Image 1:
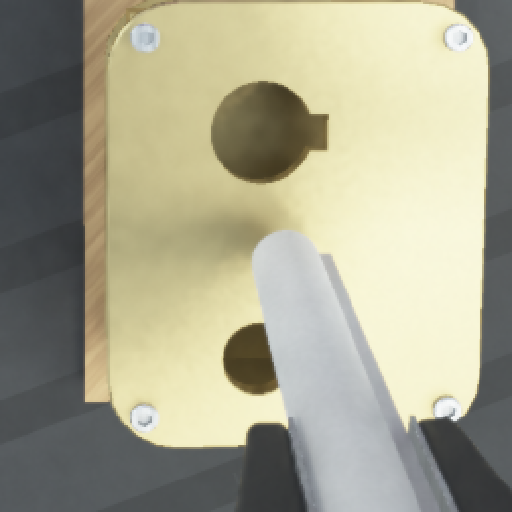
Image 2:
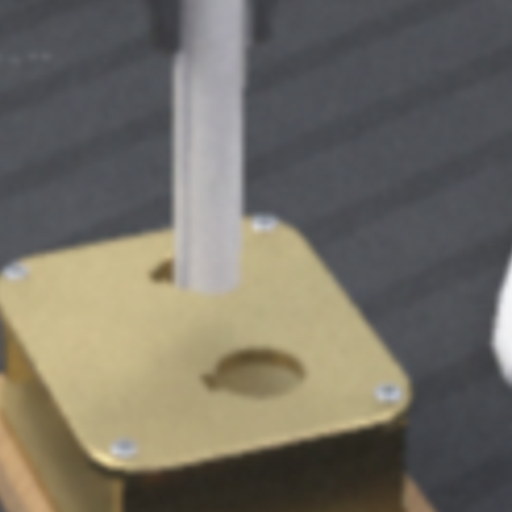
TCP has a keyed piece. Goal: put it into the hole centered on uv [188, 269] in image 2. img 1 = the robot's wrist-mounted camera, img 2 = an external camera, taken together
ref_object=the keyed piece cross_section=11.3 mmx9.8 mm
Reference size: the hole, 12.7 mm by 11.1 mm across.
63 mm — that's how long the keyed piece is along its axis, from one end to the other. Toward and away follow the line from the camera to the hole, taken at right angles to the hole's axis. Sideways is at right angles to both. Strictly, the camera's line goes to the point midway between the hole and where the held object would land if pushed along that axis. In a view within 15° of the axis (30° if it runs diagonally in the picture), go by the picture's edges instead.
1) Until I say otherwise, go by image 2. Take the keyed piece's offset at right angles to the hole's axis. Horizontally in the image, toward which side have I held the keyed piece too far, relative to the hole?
The right.
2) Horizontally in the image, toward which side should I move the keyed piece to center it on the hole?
The left.
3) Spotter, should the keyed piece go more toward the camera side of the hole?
No
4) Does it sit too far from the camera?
No.
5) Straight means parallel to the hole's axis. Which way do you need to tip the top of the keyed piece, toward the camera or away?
toward
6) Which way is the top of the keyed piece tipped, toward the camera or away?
away
